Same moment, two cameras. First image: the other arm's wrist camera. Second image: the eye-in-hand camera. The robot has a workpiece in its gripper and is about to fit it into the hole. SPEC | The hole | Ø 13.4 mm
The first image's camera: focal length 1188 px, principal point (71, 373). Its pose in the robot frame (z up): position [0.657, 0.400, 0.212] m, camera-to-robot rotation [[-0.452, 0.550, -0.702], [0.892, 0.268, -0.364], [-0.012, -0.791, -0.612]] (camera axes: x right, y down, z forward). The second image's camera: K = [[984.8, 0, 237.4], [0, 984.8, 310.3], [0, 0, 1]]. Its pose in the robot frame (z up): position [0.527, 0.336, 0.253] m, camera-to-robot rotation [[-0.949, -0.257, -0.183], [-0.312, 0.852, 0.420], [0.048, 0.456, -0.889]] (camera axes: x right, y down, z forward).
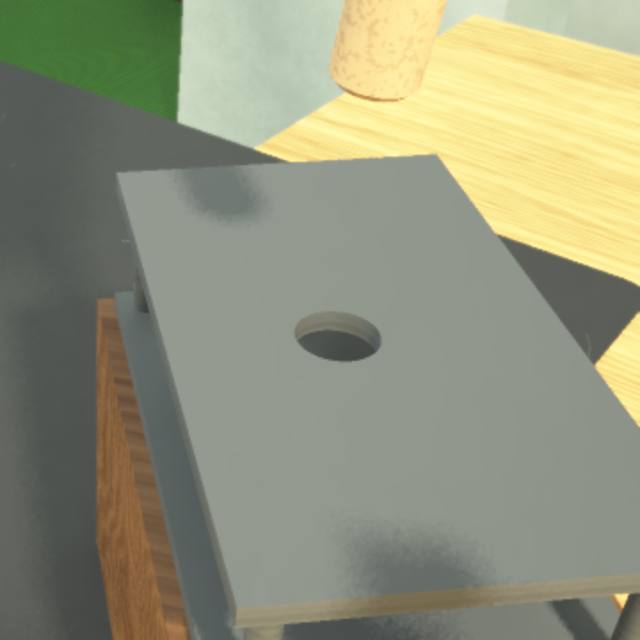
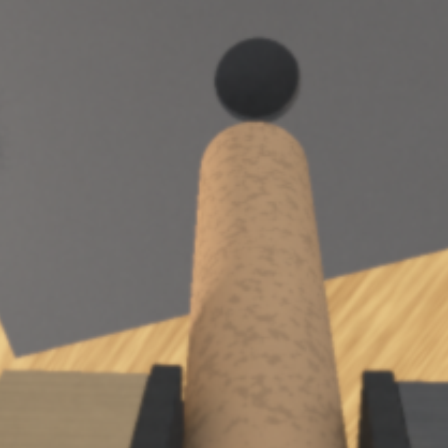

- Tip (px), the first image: (372, 84)
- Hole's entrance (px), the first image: (337, 335)
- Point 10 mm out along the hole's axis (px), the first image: (346, 281)
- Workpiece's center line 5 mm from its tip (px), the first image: (381, 49)
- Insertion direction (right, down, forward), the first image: [0.01, 0.79, 0.61]
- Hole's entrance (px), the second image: (258, 81)
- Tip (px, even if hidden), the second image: (254, 167)
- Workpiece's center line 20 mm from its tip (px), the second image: (257, 255)
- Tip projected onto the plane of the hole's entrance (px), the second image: (236, 75)
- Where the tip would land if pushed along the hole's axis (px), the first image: (332, 347)

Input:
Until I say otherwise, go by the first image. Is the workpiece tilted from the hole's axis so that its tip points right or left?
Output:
Left

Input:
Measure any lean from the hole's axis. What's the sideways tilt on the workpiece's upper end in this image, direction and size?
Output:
Right, 6°

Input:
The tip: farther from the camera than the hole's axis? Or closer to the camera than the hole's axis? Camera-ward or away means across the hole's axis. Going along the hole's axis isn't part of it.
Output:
Closer

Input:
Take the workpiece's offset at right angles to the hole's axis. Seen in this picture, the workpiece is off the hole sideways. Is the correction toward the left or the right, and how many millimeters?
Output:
Toward the right, 1 mm

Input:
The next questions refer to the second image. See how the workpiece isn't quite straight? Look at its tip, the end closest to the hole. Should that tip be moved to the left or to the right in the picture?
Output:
Left

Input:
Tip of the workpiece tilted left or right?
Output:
Right
